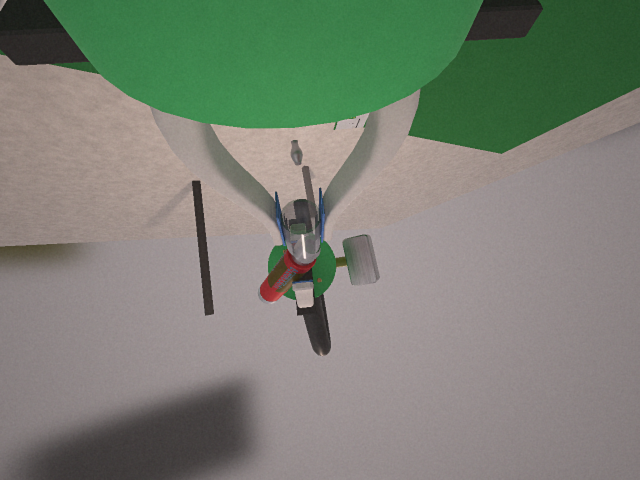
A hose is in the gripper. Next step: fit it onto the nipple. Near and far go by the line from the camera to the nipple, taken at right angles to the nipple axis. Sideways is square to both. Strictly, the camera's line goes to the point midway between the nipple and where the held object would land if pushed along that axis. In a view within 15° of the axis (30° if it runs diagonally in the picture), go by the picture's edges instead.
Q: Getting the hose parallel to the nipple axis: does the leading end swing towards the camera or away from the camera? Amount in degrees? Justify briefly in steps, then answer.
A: Leading end at (303, 243)
30 mm back along its center line: (301, 219)
If it were straight, that would be at (323, 218)
The difference has a component of 12.1 px towards the camera
At about 1.58 px/mm, that's 12.1 / 1.58 = 7.7 mm
Its tail end leans asin(7.7 / 30) = 15° that way, so its leading end points away from the camera
Answer: towards, 15°
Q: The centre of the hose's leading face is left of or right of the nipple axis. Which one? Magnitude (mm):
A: left, 4.3 mm
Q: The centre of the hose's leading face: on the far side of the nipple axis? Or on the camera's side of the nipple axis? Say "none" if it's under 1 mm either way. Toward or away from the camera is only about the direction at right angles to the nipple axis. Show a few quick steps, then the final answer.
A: Leading end at (303, 243), nipple at (311, 244)
Gap along the axis ≈ 8.0 mm
Pushed straight on, it lands at (299, 248)
Its miss has a component of 10.7 px towards the camera
Scale that way ≈ 1.35 px/mm
Offset = 10.7 / 1.35 = 7.9 mm
Answer: camera's side
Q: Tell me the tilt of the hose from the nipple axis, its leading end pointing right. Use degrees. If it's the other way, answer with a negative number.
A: 16
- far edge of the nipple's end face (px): (316, 238)
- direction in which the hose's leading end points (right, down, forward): [-0.02, 0.41, 0.91]
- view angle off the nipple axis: 33°
